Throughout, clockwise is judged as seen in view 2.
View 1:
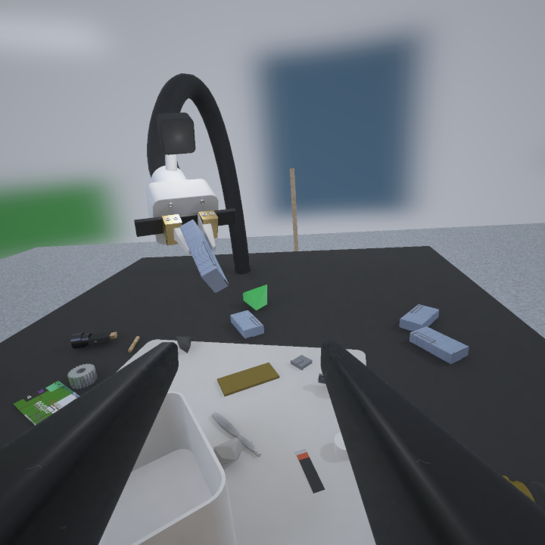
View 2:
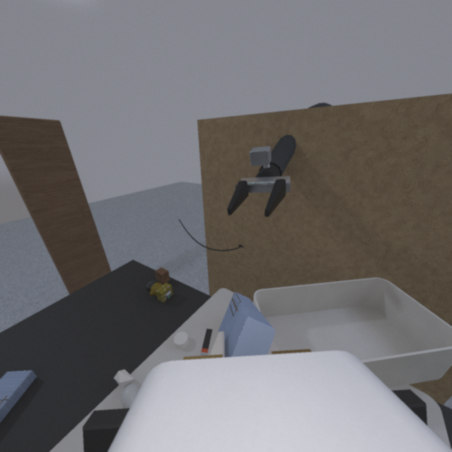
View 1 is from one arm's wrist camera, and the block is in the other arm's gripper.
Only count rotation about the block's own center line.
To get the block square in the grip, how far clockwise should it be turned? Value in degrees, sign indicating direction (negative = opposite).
-27
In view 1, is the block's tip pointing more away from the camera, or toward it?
Toward
